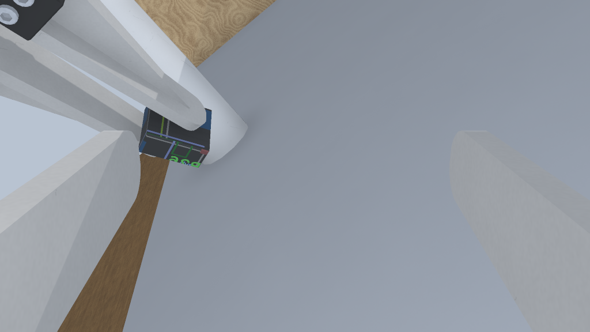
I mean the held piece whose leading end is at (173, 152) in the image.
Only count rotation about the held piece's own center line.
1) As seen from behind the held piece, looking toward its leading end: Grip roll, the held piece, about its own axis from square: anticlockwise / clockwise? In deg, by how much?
21° clockwise
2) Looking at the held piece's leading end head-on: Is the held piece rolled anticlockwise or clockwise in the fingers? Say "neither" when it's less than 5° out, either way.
Anticlockwise
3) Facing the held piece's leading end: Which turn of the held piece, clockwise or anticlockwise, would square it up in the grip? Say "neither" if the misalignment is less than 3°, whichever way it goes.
Clockwise
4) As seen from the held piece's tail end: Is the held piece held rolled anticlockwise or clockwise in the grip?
Clockwise
